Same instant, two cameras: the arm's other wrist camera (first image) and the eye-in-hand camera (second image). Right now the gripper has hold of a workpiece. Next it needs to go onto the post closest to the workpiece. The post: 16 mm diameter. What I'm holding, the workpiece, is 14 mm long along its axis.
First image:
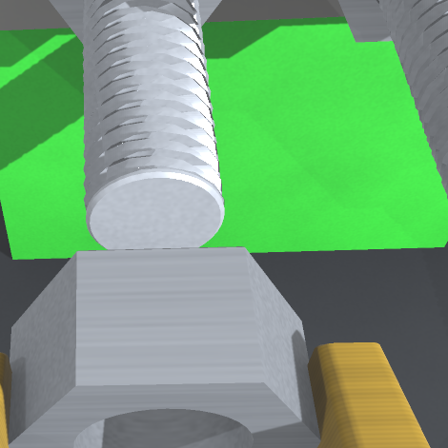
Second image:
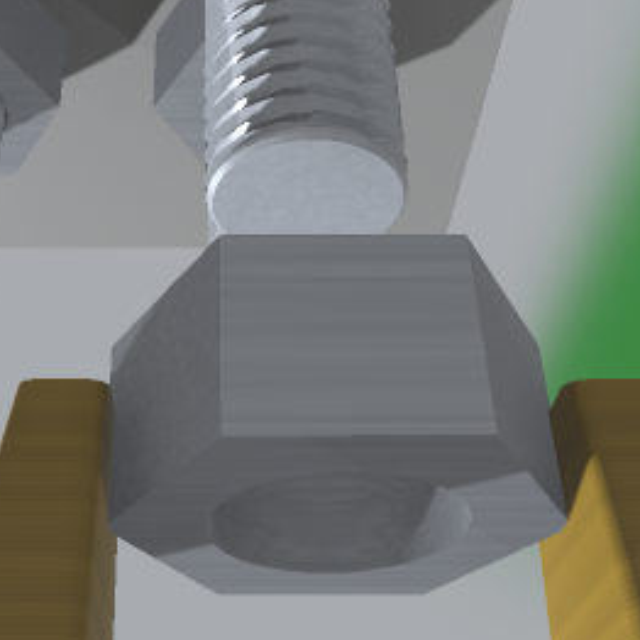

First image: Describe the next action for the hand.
Shift the workpiece 1 mm to the right. Then slide it straight on.
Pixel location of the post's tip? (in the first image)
(154, 221)
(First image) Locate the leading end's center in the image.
(155, 321)
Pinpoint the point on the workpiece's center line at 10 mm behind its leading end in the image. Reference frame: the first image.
(160, 411)
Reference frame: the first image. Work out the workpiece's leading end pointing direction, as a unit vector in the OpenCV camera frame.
[0.00, -0.84, 0.55]
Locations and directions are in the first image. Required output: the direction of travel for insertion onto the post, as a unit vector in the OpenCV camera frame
[0.00, -0.84, 0.55]
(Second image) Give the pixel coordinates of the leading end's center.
(325, 342)
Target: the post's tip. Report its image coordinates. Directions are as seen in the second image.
(307, 203)
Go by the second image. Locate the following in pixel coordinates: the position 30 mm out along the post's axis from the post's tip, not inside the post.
(329, 588)
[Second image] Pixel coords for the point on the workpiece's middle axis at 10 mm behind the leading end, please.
(333, 474)
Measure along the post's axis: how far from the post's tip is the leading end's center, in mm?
13 mm
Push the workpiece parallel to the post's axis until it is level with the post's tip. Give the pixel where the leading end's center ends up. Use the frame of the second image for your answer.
(316, 199)
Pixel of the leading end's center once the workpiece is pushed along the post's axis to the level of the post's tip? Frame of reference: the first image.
(149, 225)
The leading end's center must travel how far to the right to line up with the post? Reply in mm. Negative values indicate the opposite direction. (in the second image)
-1
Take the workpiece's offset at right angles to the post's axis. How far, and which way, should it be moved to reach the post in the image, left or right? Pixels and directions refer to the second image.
1 mm left
